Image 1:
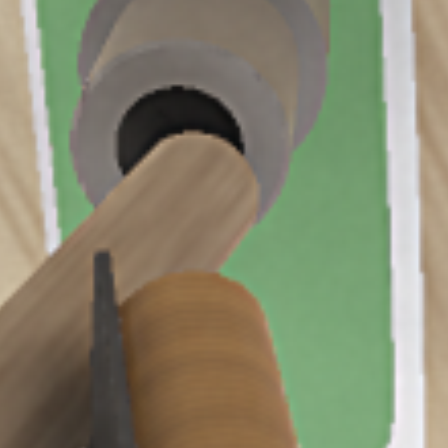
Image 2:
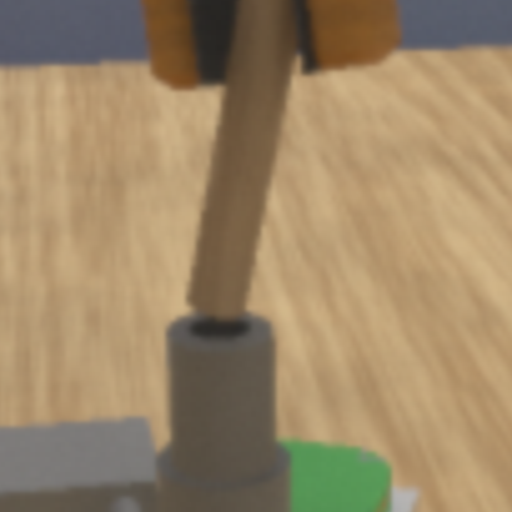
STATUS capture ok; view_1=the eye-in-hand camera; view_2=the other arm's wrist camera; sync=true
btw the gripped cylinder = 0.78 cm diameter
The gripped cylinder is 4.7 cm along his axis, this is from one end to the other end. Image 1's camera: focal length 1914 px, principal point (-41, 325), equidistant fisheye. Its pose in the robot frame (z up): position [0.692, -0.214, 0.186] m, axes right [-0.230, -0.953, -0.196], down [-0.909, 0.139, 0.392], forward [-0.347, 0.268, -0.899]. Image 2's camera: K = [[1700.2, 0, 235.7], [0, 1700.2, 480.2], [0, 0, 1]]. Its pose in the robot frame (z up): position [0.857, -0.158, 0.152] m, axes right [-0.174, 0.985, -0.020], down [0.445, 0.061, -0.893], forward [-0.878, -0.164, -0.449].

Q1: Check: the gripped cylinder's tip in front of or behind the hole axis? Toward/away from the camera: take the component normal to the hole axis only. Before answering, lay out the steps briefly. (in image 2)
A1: Image 2: tip at (215, 304), hole at (220, 327)
Image 1: tip at (198, 192), hole at (179, 148)
Let g be the gap along the axis, d the offset away from image 2's camera, and s the offset to the right in image 2
s ≈ -0.5 mm
In image 2 it looks 2.9 mm out along the axis: 0.93 g + 0.37 d = 2.9
In image 1 it looks 2.3 mm out along the axis: 0.32 g + 0.75 d + 0.58 s = 2.3
Solving: g = 2.1 mm, d = 2.6 mm
Answer: Behind

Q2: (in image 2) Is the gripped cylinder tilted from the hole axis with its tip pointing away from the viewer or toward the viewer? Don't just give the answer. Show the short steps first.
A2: If it were straight, the gripped cylinder would be seen about 69° from end-on
It's seen about 66° from end-on
Its back end leans 69 - 66 = 3° toward the viewer, so its tip points away from the viewer
Answer: Away

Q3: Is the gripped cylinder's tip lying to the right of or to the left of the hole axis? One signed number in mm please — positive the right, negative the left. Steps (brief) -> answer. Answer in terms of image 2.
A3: Tip at (215, 304), hole at (220, 327)
Gap along the axis ≈ 2.2 mm
Pushed straight in, it lands at (216, 320)
Its miss has a component of 3.5 px to the left
Scale that way ≈ 7.77 px/mm
Offset = 3.5 / 7.77 = 0.5 mm
Answer: -0.5
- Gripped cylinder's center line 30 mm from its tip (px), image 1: (22, 399)
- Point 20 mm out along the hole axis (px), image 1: (145, 264)
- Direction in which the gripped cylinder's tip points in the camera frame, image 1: [0.39, -0.39, 0.83]
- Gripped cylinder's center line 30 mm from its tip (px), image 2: (258, 79)
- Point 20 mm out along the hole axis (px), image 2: (216, 175)
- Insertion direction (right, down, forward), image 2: [0.02, 0.89, 0.45]
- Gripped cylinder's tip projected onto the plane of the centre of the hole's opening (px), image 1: (201, 181)
